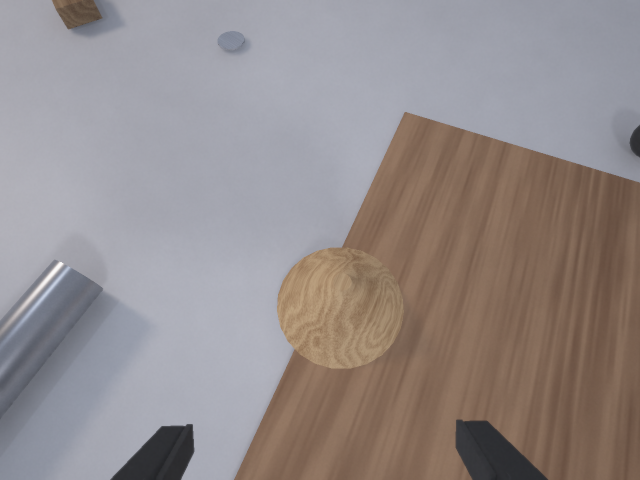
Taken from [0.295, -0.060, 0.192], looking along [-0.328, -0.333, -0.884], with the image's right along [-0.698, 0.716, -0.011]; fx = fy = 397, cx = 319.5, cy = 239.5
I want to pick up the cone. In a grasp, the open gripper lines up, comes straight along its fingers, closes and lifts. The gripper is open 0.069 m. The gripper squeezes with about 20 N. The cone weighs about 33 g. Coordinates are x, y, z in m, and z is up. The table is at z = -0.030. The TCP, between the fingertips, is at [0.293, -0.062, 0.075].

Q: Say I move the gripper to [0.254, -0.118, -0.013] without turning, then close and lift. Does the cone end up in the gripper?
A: No.

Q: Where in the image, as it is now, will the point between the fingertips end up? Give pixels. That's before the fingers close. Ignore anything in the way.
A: [300, 302]
